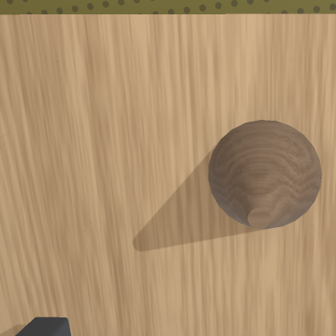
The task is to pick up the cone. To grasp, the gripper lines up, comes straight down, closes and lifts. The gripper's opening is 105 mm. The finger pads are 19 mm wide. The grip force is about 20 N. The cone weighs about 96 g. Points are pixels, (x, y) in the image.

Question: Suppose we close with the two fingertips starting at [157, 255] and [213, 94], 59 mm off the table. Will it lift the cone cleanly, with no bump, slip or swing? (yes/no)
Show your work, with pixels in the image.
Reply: Way in: clear.
Between the pads: nothing. They close 24 mm to the side of it.
Answer: no
